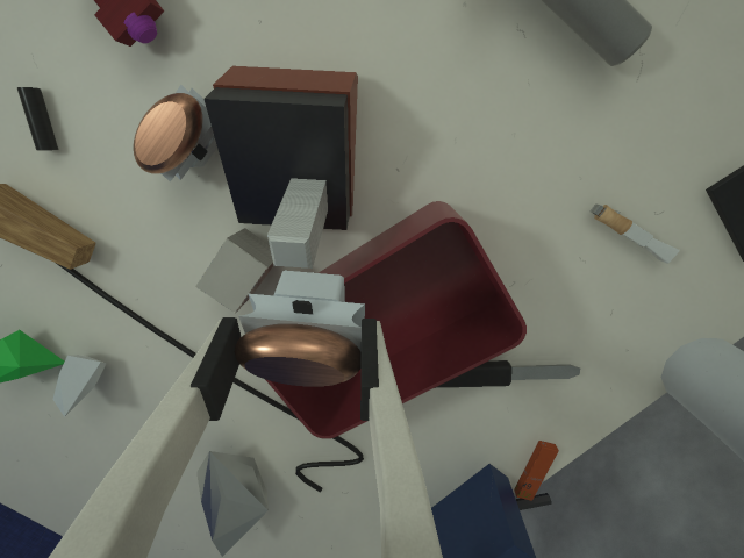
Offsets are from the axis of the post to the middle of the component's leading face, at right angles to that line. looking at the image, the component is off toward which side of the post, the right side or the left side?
the right side
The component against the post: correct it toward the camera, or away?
toward the camera
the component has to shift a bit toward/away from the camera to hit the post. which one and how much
toward, 4.3 mm
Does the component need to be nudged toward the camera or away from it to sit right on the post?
Toward it
